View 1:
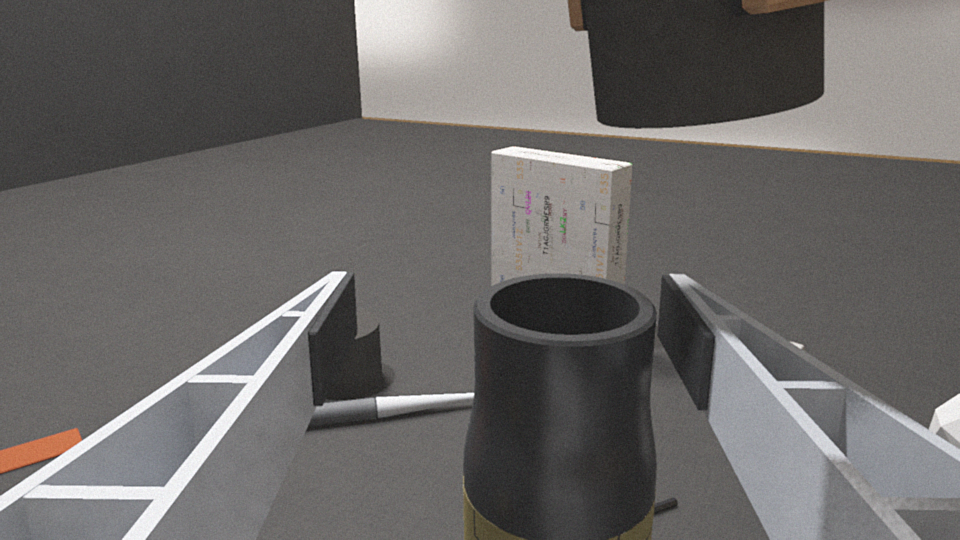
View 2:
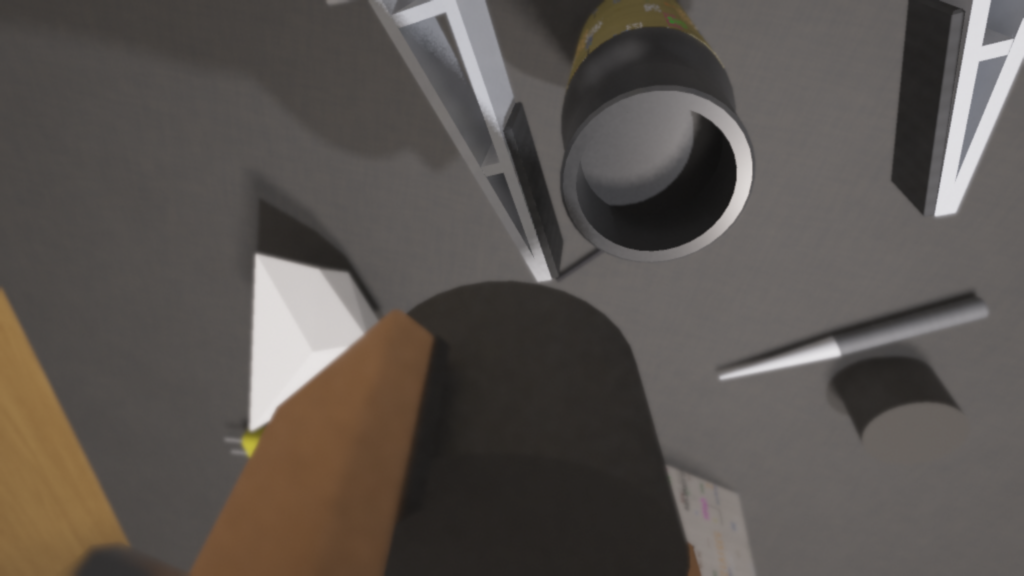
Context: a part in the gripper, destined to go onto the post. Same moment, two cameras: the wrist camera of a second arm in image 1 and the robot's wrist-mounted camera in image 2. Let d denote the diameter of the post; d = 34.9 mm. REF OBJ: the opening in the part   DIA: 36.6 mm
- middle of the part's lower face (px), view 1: (705, 105)
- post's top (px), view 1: (564, 303)
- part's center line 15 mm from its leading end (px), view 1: (700, 24)
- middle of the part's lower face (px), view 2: (505, 390)
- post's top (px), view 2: (654, 184)
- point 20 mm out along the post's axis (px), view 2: (662, 238)
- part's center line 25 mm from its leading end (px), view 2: (502, 540)
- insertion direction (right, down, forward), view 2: [0.15, -0.57, 0.81]
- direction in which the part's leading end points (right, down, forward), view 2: [0.01, -0.54, 0.84]
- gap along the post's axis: 0.036 m
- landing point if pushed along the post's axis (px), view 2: (533, 268)
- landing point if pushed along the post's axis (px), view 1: (688, 279)

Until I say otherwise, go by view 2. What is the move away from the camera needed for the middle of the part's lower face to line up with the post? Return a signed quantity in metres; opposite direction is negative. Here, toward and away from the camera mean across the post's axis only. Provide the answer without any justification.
-0.020

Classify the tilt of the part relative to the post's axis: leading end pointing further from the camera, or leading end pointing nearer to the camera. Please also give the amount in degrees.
further, 2 degrees

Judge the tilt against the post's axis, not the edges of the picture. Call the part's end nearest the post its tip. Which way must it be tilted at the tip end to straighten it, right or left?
right

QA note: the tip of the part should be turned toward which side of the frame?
Right

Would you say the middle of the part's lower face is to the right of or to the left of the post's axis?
left

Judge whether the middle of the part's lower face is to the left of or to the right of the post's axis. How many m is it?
left, 0.022 m

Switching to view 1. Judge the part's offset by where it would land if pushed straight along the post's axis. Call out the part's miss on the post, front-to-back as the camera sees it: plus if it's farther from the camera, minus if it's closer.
+18 mm

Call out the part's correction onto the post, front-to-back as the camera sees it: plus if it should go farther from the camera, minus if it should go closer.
-18 mm
